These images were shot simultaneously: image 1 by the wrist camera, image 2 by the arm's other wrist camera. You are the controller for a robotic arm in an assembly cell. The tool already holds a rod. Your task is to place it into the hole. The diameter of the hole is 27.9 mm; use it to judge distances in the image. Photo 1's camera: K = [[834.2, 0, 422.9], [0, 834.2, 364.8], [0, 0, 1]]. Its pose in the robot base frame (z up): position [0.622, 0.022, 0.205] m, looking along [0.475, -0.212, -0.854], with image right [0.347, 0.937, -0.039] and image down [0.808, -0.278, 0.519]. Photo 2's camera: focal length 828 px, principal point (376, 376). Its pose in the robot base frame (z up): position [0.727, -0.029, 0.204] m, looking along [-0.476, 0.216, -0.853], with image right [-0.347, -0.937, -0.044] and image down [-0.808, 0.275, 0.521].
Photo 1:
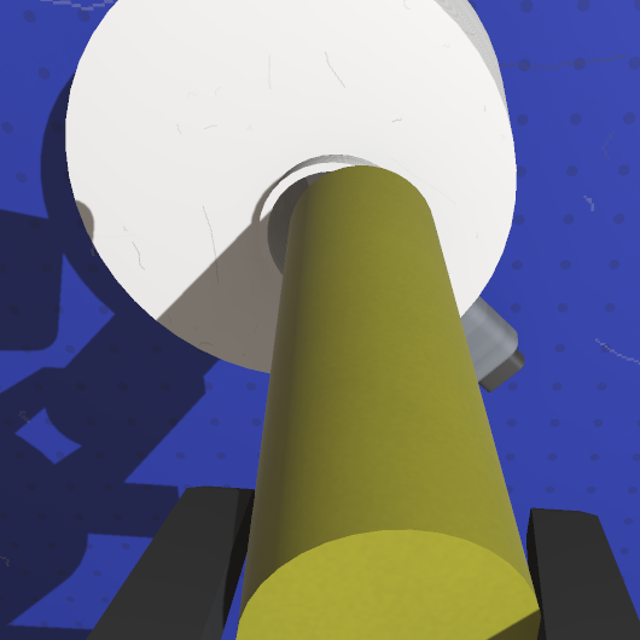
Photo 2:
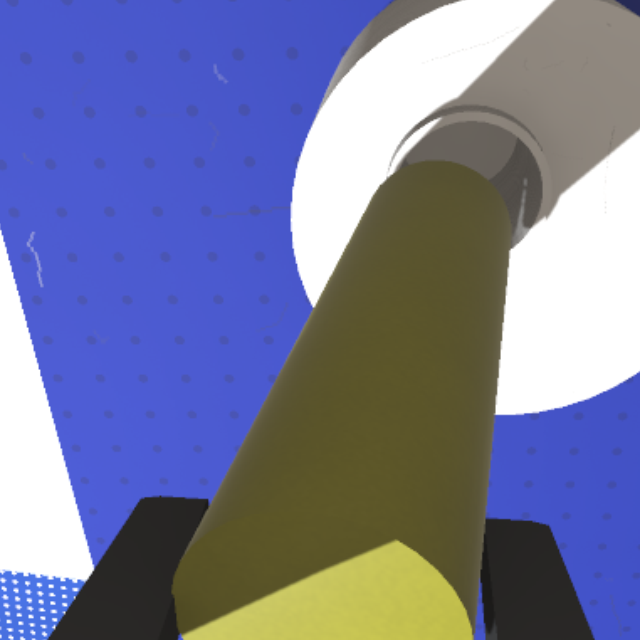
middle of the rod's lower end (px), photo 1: (362, 236)
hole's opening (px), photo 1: (337, 240)
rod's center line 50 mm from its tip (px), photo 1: (372, 380)
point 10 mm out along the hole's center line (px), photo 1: (331, 261)
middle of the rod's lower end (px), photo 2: (436, 233)
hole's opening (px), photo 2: (468, 195)
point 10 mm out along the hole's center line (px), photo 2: (470, 214)
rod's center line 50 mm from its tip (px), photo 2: (395, 372)
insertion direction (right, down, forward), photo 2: [0.04, -0.52, 0.85]
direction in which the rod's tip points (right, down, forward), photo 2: [0.17, -0.52, 0.84]
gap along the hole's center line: 8 mm
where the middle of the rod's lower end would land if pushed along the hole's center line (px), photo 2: (436, 217)
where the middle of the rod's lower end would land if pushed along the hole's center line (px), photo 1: (367, 220)
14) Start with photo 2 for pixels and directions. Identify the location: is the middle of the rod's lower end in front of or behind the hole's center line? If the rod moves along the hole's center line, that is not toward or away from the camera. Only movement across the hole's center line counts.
behind
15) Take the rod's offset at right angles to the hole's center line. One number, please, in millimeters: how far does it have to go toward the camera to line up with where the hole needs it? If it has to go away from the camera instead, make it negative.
+3 mm
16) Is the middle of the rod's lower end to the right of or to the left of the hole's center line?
left
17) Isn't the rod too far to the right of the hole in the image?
No
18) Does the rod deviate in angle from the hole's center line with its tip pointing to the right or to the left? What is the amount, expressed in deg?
right, 7 degrees
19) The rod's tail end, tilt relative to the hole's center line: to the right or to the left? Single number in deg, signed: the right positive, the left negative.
-7
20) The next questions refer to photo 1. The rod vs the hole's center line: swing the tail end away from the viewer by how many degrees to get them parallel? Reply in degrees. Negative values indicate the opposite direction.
2
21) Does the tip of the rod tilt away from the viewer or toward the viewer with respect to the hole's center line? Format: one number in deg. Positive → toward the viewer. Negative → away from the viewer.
-2
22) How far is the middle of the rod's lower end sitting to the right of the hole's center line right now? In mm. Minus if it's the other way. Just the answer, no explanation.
4
